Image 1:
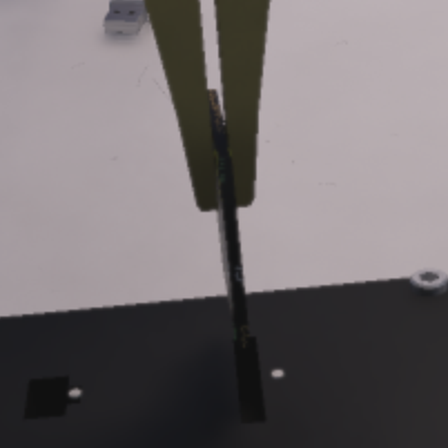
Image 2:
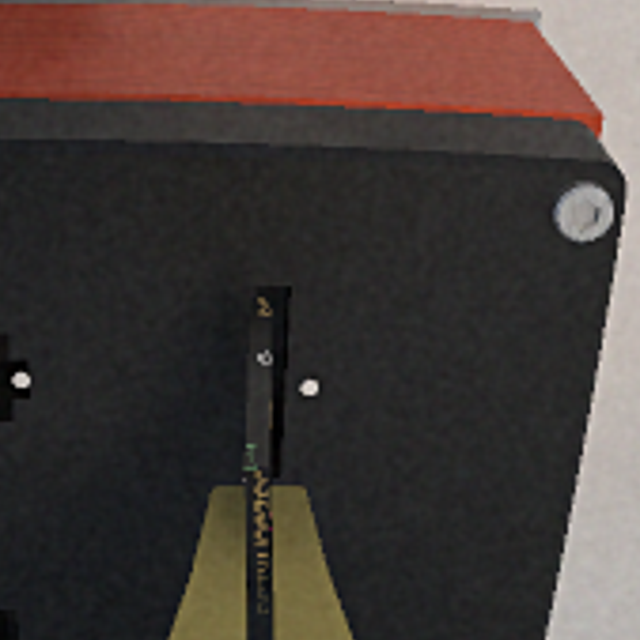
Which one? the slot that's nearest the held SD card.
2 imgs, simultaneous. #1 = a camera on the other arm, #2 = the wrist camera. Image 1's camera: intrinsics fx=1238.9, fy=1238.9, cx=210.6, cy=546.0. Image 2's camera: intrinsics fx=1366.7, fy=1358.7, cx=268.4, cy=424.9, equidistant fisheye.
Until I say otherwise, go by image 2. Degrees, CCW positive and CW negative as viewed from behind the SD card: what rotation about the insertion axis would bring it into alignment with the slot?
-3°
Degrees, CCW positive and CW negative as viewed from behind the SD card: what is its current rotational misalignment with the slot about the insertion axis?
3°
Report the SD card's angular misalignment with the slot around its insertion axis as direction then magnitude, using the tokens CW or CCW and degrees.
CCW 3
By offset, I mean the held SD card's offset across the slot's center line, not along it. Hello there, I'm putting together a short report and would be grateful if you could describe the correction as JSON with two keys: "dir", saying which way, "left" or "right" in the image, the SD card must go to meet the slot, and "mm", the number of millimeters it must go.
{"dir": "right", "mm": 0.8}
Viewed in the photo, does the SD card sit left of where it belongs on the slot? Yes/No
Yes
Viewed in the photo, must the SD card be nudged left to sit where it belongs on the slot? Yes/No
No
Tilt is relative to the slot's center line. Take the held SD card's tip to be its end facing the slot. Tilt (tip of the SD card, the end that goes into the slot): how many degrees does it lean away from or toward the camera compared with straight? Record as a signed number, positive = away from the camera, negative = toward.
-2°
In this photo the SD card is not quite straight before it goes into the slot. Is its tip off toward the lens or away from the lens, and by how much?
Toward the lens, 2°
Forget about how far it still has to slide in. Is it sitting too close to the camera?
Yes
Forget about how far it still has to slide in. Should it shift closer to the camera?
No
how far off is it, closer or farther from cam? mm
closer, 4.9 mm
